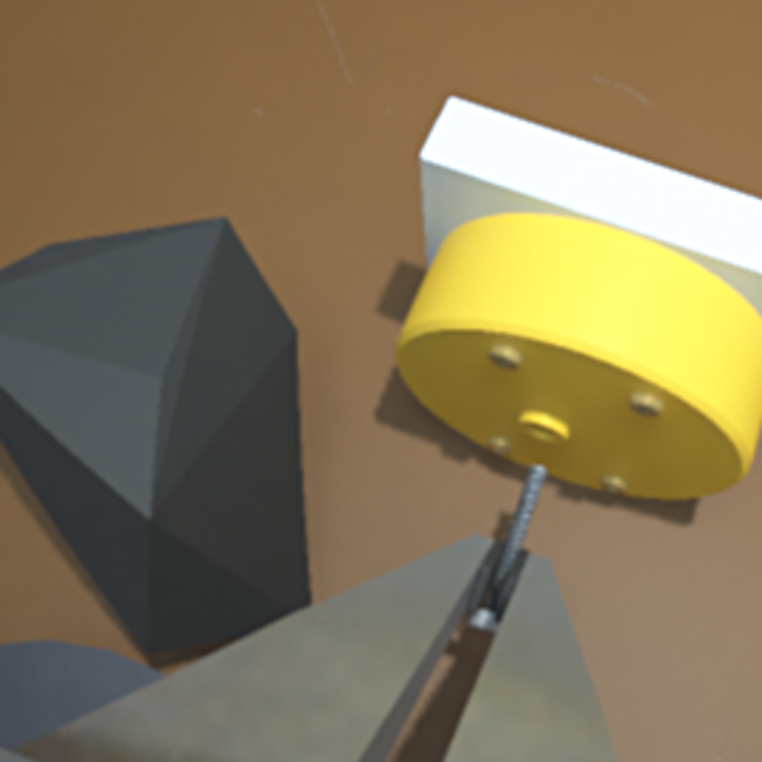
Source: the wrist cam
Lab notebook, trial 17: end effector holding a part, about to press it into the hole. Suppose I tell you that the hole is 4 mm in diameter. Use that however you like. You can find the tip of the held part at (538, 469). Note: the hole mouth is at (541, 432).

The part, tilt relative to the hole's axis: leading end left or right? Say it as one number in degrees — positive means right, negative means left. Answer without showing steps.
-1
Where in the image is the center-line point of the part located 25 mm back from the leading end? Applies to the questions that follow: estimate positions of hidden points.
(489, 615)
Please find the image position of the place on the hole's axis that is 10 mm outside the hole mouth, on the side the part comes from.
(522, 487)
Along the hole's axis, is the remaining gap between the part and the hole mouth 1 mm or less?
no
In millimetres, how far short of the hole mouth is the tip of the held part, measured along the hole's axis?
6 mm
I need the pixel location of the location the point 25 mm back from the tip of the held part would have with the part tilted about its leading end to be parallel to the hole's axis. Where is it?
(488, 614)
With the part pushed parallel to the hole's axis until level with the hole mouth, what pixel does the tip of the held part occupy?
(550, 434)
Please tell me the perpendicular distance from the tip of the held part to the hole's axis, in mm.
2 mm
